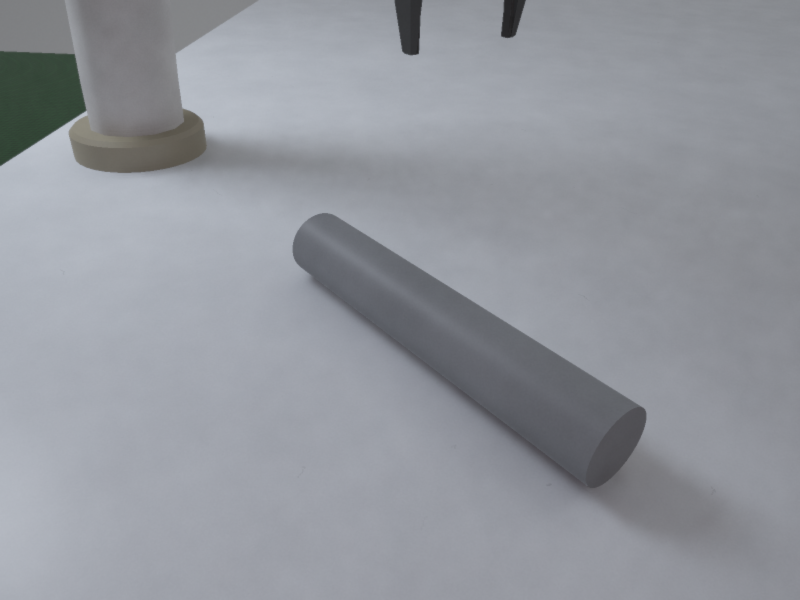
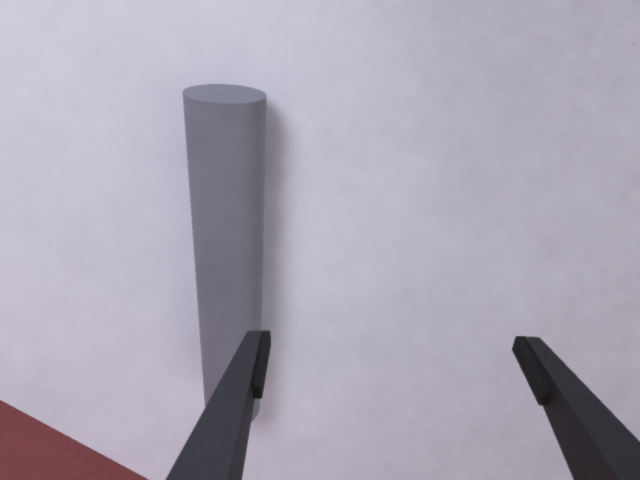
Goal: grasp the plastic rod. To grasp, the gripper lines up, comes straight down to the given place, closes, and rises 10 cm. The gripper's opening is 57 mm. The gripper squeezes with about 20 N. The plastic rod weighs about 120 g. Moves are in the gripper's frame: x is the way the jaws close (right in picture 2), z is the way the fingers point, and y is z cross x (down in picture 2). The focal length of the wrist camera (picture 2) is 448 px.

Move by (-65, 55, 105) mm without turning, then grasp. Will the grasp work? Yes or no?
Yes

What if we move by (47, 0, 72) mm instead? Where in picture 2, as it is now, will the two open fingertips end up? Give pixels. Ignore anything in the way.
(418, 205) and (571, 208)

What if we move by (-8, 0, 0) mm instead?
(235, 336) and (477, 341)

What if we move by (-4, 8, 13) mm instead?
(263, 326) and (474, 331)

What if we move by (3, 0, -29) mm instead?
(268, 447) and (586, 455)
